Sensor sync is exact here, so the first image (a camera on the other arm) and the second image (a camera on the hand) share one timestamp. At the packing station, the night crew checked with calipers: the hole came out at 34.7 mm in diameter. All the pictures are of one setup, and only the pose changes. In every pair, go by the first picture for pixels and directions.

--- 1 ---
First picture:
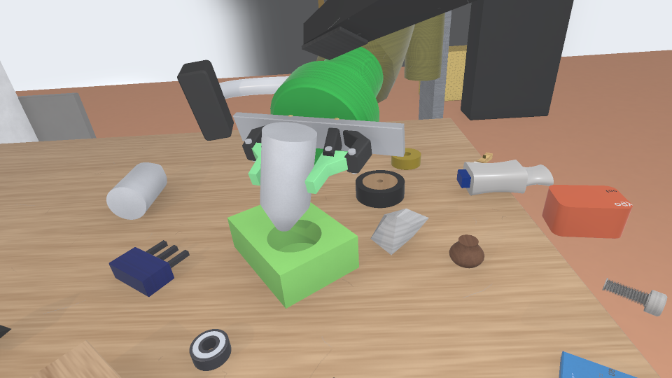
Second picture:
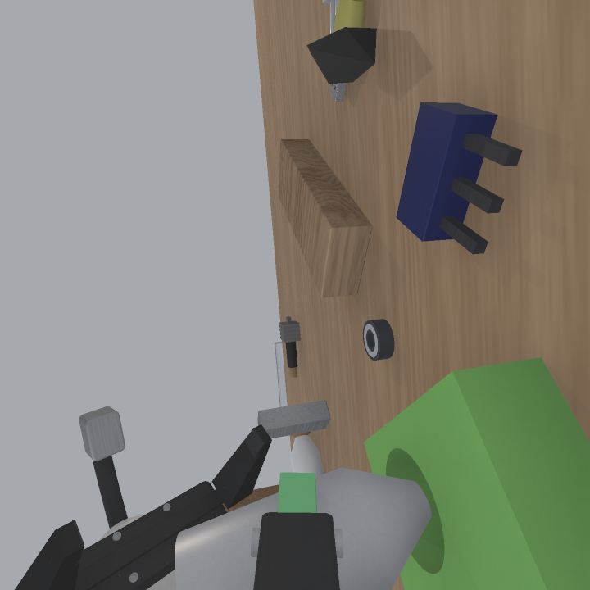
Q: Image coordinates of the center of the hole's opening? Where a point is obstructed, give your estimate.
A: (294, 235)

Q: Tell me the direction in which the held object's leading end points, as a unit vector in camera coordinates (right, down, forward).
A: [-0.12, 0.87, 0.48]

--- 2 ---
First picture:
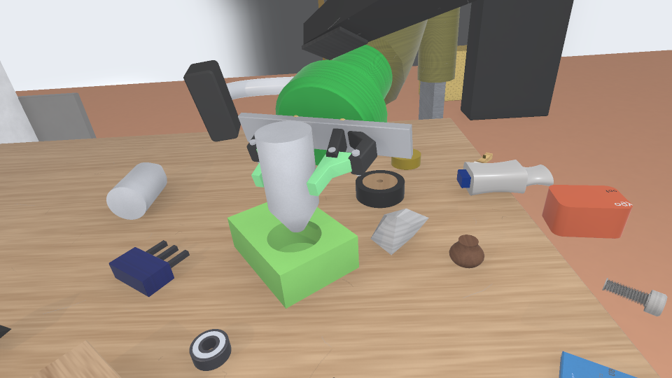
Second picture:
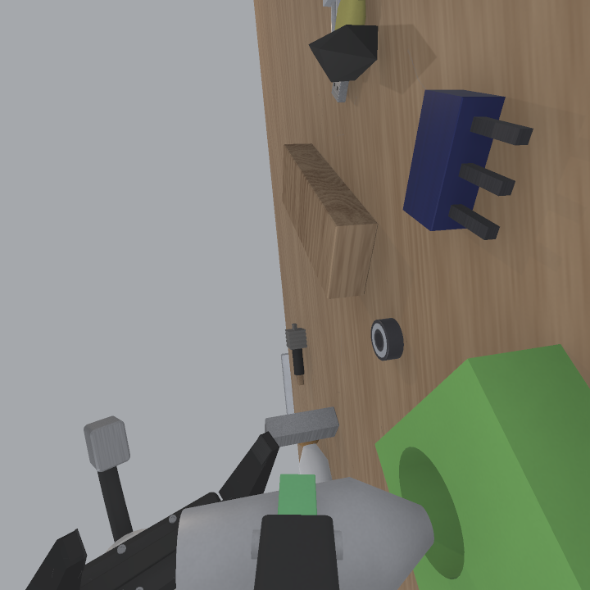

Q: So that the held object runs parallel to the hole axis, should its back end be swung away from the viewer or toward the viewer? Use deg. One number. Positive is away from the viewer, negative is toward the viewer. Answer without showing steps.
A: 2

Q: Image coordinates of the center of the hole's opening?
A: (294, 235)

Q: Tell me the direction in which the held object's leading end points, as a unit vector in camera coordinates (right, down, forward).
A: [0.06, 0.85, 0.52]

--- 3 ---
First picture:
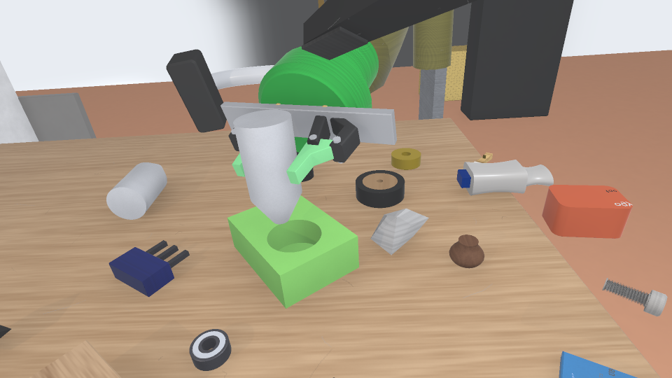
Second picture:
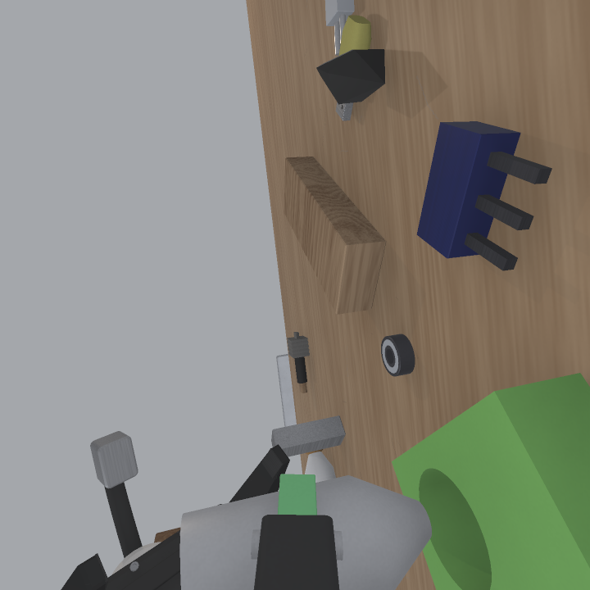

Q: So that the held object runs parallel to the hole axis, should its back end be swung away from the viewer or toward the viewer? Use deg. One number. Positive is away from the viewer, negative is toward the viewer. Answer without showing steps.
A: -1

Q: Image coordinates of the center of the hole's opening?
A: (294, 235)

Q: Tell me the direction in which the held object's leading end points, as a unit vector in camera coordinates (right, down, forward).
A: [0.08, 0.87, 0.48]
